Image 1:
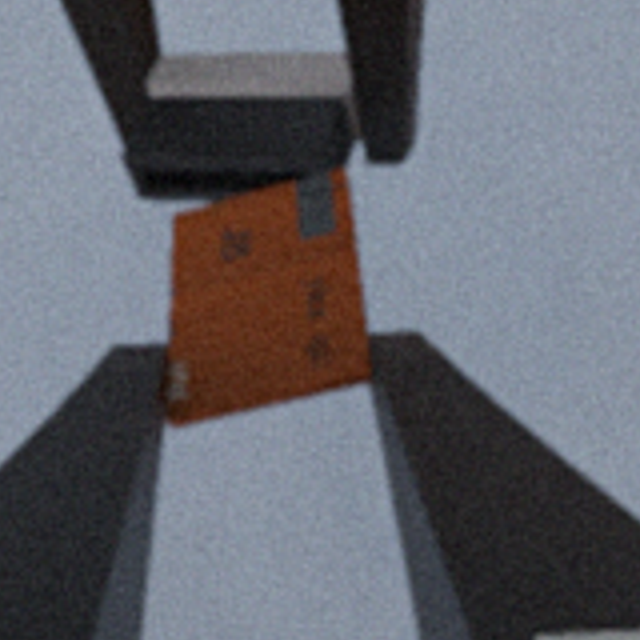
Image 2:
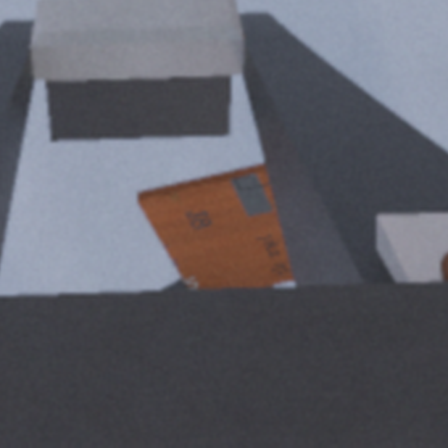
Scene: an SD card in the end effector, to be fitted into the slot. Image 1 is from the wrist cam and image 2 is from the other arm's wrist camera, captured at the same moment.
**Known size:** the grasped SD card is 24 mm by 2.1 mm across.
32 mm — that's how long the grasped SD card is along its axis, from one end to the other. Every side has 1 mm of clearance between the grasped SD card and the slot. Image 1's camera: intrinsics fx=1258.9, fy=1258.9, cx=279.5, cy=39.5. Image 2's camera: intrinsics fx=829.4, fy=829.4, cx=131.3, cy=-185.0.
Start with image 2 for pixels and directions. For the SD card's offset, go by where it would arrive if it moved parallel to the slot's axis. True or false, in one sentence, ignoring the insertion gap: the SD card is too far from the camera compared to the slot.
False, it is not too far from the camera.
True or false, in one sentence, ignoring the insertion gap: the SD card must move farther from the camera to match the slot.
True, it must move farther from the camera.
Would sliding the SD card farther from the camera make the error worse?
No
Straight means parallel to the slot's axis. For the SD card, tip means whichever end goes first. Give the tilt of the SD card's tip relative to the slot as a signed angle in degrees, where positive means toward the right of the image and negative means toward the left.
-19°
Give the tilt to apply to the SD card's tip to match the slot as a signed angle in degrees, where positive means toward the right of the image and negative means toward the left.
+19°
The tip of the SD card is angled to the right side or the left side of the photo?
It is angled to the left side.
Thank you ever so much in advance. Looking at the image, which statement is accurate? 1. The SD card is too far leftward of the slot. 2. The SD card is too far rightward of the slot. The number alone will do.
2
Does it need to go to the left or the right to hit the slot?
left
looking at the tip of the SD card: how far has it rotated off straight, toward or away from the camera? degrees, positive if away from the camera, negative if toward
-5°
